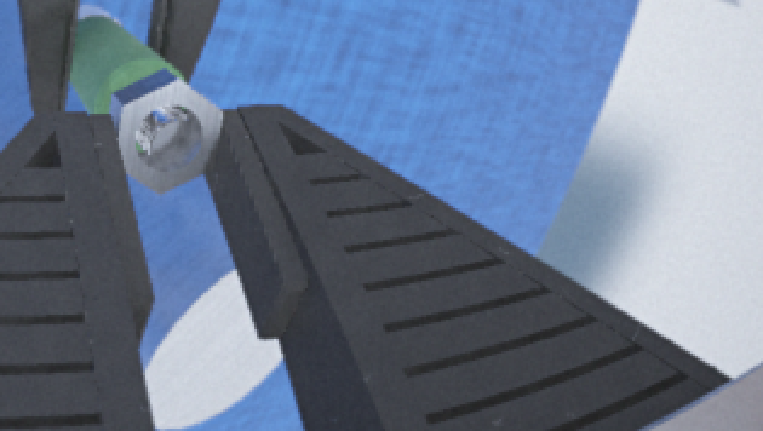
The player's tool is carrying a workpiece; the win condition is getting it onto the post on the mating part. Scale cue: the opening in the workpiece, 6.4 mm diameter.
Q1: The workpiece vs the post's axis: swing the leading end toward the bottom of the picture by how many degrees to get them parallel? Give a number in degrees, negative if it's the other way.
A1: 0.0
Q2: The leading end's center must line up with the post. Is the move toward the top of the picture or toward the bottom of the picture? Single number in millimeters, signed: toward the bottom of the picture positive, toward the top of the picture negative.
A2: 2.7
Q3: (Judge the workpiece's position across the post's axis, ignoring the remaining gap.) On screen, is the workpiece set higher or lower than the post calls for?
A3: higher
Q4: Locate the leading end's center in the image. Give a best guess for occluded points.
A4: (155, 122)
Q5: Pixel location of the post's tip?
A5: (178, 147)
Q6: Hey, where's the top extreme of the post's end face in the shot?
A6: (180, 119)
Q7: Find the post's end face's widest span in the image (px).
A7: 59 px
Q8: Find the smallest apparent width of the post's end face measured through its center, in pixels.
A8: 52 px
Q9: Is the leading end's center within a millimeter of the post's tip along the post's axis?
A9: yes
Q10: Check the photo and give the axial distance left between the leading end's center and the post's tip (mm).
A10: 0.2 mm
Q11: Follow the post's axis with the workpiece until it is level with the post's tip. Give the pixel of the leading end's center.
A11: (155, 122)
